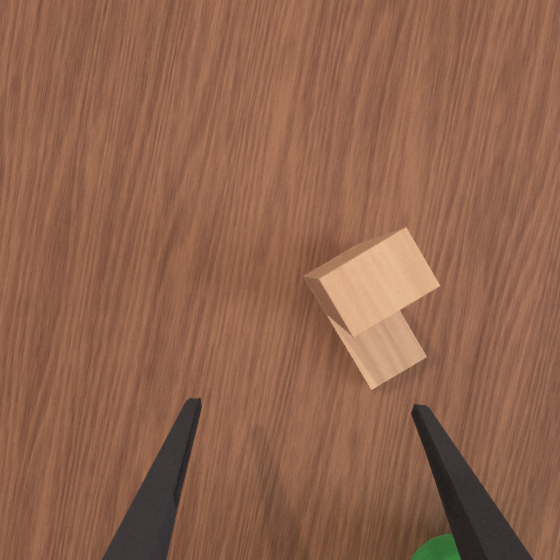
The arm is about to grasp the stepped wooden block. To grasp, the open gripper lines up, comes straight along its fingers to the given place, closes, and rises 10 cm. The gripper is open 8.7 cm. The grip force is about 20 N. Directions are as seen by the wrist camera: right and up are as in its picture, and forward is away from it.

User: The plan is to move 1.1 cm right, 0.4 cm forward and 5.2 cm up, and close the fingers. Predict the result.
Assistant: It's held firmly, and lifts cleanly.
